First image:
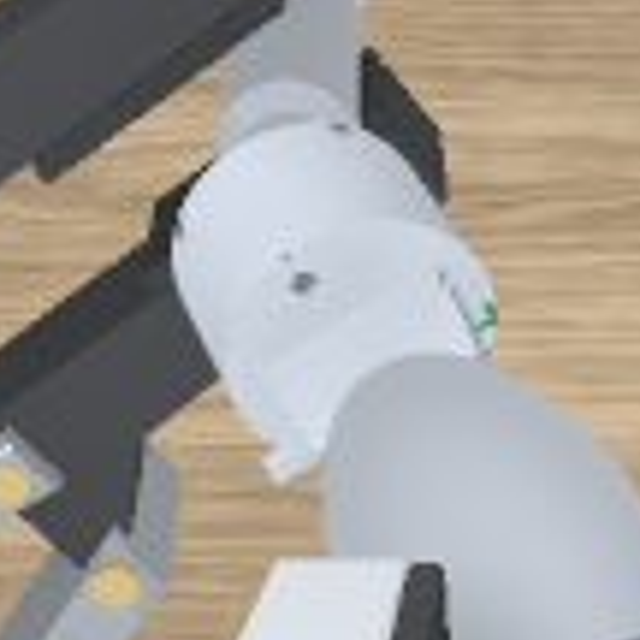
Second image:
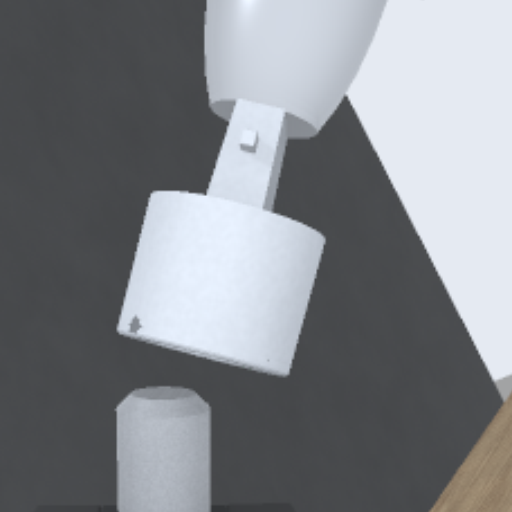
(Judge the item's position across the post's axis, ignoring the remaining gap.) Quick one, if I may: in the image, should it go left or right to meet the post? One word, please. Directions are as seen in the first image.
left

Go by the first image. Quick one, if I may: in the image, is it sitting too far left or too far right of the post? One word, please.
right

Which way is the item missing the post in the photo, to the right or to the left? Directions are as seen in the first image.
It's missing it to the right.

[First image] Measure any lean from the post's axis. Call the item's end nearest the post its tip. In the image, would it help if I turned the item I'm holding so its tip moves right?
Yes

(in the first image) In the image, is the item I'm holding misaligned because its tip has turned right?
No

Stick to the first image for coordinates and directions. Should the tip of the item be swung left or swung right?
It should be swung right.

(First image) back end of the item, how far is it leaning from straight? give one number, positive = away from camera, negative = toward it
+4.3°

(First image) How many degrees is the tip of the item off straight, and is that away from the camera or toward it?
4.3°, toward the camera

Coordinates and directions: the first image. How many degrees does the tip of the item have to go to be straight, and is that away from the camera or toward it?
4.3°, away from the camera

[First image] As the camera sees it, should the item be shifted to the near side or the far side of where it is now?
the near side

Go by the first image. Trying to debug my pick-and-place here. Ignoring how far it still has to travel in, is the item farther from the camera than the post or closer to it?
Farther

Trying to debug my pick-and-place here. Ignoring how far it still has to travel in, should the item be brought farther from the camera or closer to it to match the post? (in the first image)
Closer
